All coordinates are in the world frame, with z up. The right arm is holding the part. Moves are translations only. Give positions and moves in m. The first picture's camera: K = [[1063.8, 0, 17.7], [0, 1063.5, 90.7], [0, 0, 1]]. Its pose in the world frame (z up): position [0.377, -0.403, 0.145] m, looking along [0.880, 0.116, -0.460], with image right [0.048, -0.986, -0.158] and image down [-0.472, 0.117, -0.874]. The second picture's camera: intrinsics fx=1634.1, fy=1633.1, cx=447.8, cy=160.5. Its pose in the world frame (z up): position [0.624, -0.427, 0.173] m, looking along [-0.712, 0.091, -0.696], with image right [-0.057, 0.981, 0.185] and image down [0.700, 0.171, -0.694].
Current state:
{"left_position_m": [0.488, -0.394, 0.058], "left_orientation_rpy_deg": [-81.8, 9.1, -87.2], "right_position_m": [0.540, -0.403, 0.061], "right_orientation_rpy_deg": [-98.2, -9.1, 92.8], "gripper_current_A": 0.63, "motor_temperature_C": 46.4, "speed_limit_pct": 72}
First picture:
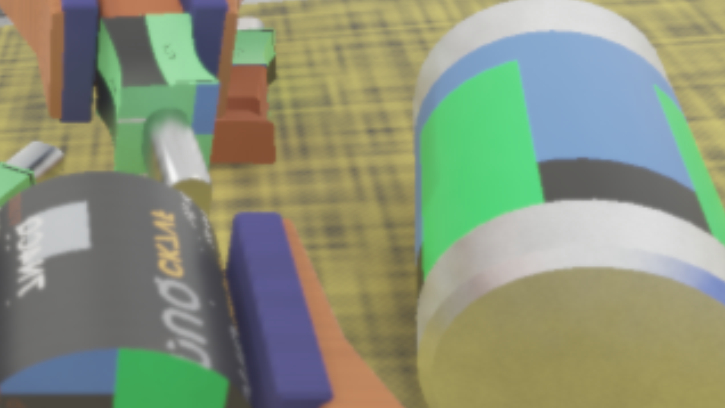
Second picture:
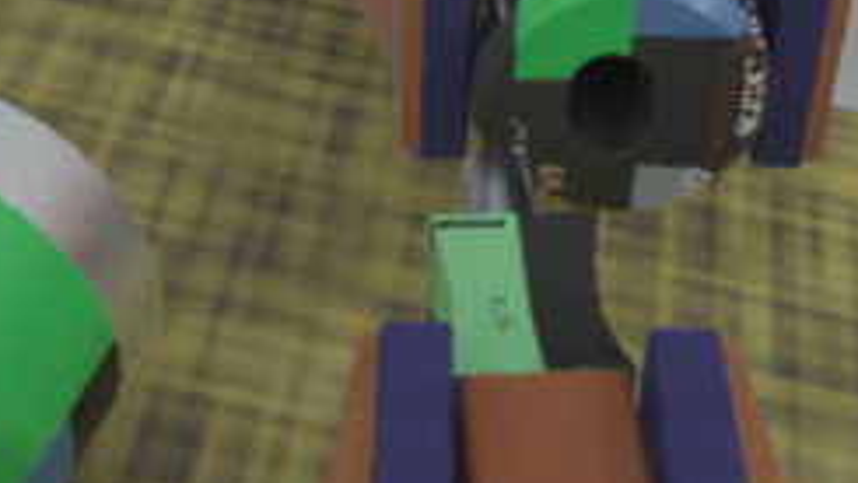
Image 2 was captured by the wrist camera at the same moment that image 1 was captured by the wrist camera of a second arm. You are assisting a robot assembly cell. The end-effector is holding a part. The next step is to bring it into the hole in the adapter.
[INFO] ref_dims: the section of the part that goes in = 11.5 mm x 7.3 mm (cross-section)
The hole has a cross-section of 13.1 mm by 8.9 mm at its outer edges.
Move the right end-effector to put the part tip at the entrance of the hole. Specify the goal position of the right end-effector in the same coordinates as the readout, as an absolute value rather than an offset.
[0.527, -0.391, 0.064]
